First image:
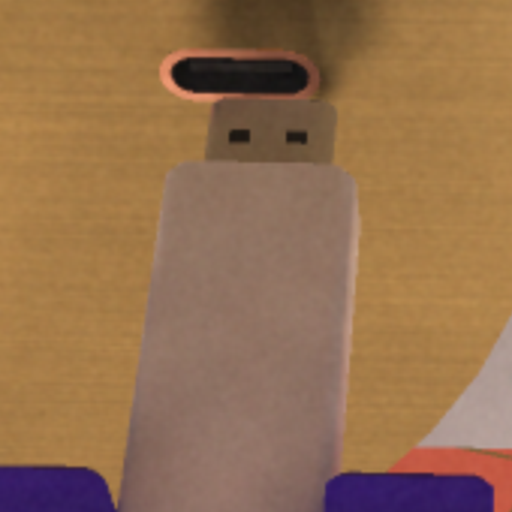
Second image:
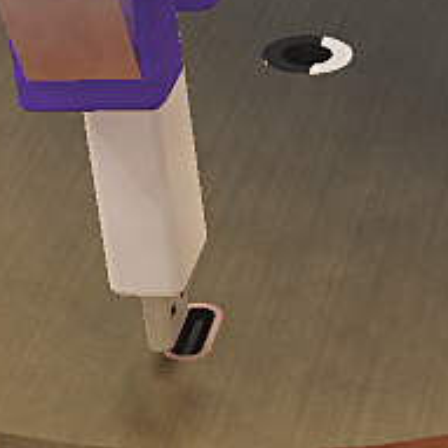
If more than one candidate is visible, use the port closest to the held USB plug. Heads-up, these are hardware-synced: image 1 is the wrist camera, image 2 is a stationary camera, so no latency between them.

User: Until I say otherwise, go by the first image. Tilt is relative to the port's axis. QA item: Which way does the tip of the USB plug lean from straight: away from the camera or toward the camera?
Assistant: The tip leans 6° toward the camera.

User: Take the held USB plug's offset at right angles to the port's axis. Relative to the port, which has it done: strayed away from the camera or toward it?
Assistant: away

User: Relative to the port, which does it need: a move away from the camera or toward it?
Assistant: toward

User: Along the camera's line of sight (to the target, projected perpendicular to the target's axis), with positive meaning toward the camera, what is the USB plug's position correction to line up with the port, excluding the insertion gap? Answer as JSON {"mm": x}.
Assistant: {"mm": 1.3}

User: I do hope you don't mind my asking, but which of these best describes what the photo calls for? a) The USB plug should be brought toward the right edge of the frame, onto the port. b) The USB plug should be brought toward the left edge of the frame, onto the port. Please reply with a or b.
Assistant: b

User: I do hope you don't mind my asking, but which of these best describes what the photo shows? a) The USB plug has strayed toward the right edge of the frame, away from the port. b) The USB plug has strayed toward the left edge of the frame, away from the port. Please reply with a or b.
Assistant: a
